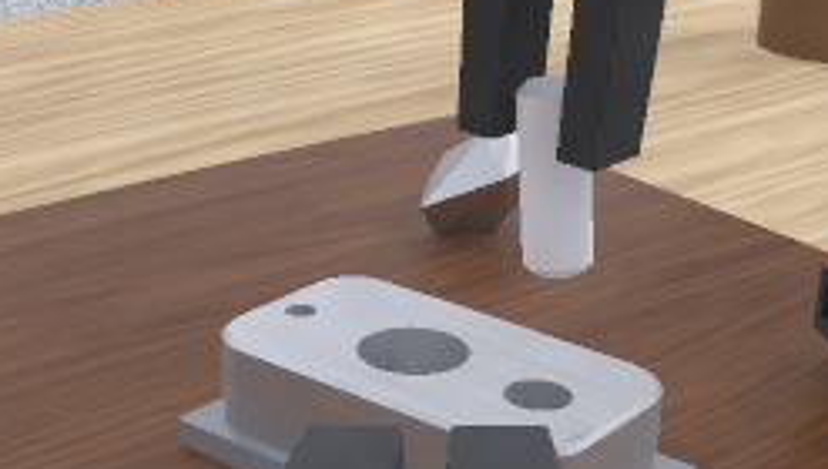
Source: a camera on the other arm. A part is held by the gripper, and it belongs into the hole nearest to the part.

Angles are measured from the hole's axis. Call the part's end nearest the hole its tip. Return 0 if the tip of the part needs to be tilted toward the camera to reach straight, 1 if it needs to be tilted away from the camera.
1
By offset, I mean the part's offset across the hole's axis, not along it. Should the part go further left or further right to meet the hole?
left
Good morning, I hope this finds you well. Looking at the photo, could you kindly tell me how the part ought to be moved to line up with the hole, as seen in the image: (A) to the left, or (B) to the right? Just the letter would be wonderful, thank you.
A
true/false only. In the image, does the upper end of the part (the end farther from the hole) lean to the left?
true
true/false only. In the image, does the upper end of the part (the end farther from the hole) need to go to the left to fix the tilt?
false
